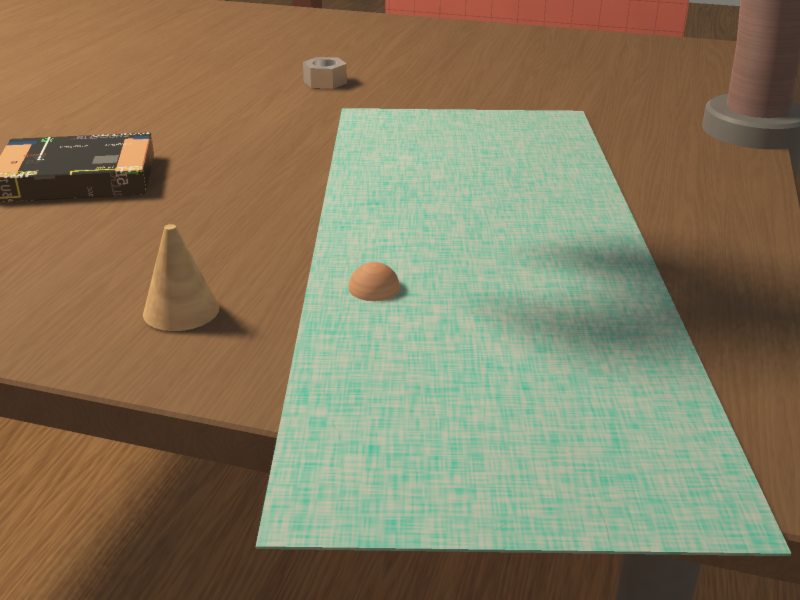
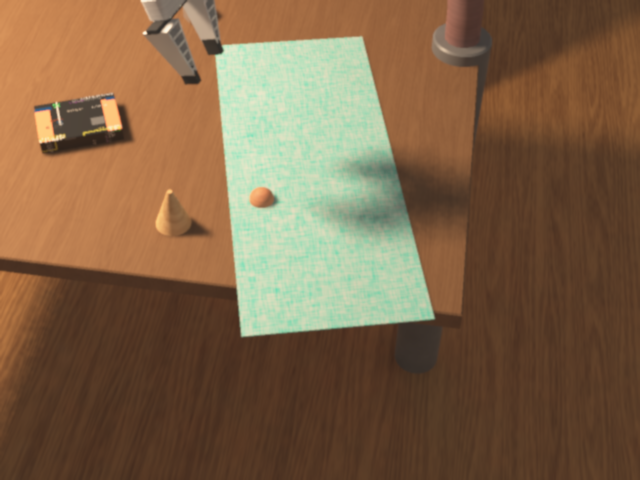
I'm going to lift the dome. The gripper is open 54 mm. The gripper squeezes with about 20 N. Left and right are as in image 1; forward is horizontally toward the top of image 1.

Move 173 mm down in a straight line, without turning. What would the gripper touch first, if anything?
The table
